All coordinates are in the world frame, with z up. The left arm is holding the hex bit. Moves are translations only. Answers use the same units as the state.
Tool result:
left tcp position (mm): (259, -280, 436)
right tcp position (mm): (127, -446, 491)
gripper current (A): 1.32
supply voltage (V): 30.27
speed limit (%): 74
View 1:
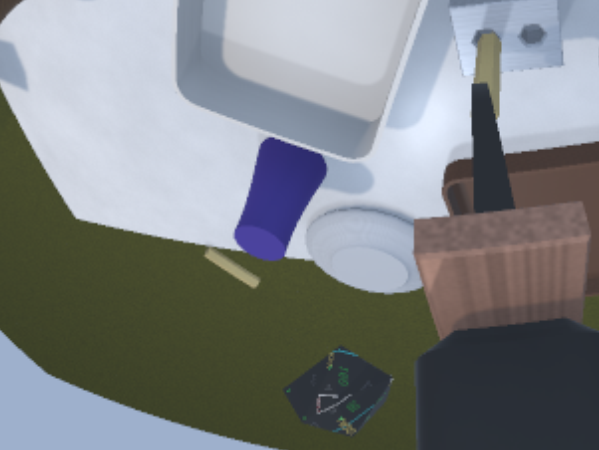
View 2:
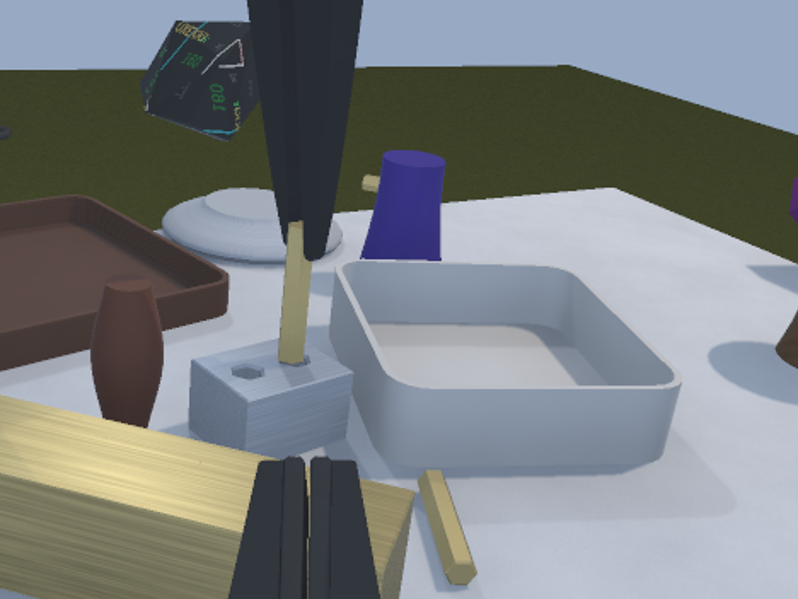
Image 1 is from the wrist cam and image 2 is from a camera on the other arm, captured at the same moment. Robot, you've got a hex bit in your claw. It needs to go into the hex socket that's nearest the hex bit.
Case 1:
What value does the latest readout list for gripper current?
1.32 A

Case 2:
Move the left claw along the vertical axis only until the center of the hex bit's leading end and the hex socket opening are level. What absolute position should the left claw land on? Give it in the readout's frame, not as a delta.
(259, -280, 436)
